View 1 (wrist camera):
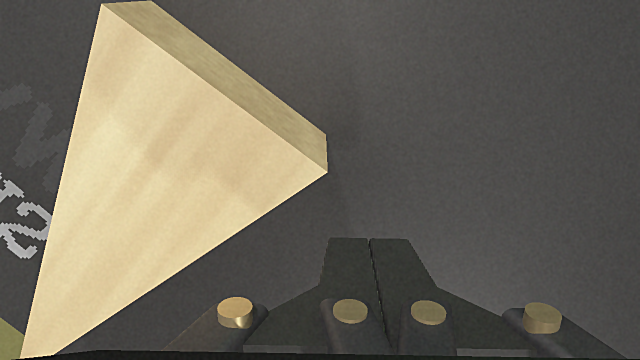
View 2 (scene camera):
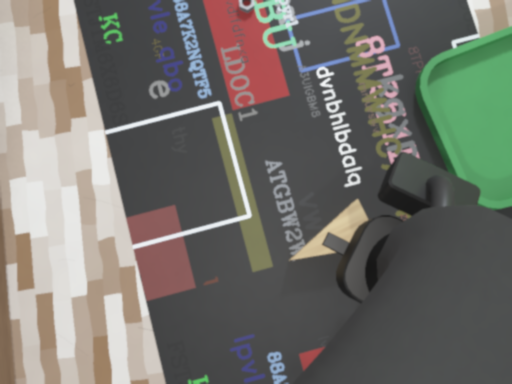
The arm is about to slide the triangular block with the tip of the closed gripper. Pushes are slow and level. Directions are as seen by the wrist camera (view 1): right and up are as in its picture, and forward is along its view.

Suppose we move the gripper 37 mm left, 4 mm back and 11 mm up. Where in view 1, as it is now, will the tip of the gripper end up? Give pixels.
(163, 208)

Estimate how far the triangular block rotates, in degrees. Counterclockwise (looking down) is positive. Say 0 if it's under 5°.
0

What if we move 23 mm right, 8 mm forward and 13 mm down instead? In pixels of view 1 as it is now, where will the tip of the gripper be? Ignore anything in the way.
(474, 319)

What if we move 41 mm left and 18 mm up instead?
(150, 166)
